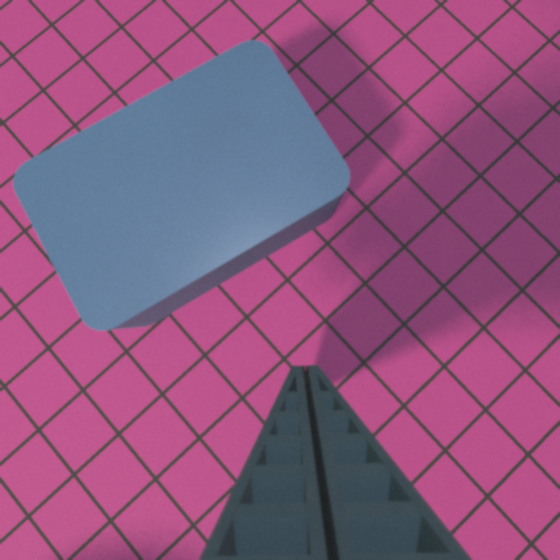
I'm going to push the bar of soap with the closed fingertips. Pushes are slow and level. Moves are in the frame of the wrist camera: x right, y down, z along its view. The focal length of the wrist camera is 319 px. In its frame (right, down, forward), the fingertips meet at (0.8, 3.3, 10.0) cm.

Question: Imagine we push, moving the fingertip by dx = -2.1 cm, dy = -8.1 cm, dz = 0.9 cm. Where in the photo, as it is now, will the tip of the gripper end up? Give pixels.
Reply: (241, 140)

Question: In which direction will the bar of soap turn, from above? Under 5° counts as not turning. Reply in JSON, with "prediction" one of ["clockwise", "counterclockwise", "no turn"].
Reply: {"prediction": "counterclockwise"}
